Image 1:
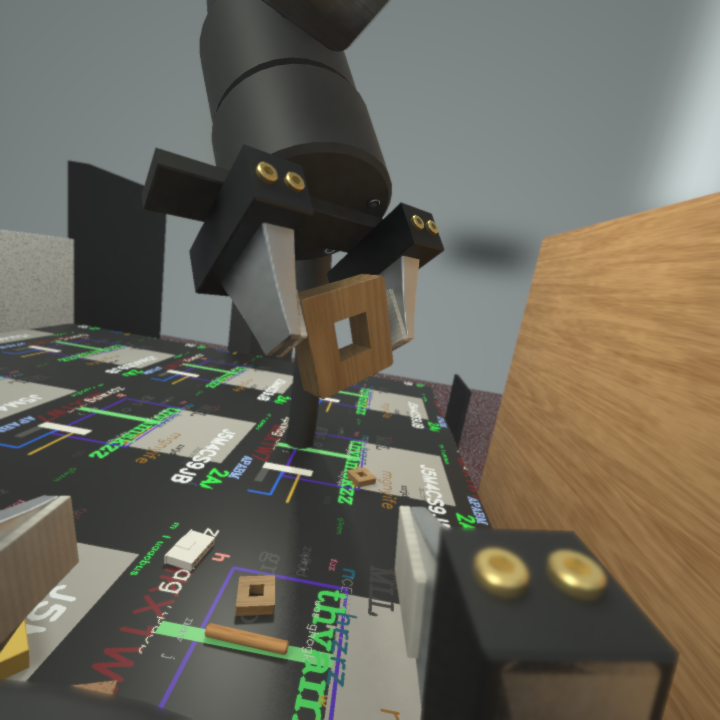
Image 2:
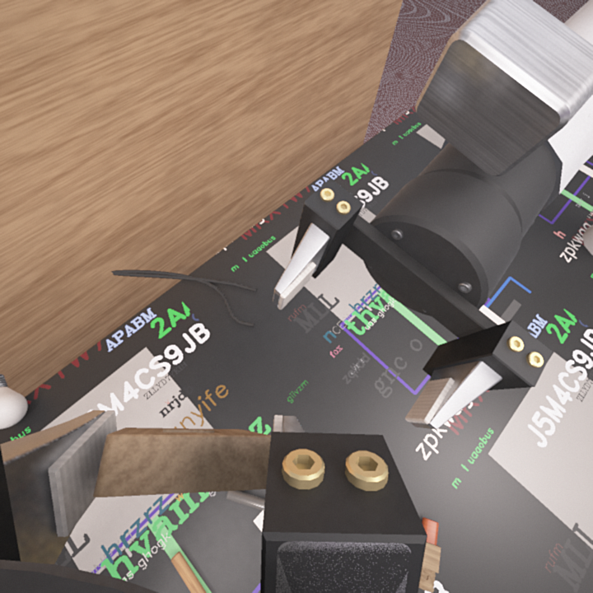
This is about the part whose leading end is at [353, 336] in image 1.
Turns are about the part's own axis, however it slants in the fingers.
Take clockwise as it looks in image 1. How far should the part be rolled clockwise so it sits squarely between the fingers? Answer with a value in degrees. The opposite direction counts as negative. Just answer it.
20
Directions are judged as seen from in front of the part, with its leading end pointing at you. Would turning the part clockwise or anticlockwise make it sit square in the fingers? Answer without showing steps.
Clockwise
